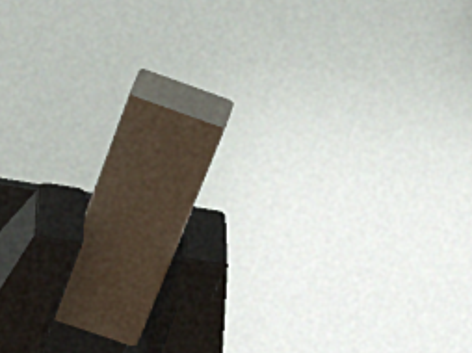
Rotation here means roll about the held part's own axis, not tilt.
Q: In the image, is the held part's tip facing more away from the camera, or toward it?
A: toward
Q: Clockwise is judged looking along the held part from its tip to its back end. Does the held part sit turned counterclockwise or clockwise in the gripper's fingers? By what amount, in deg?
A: clockwise, 15 degrees
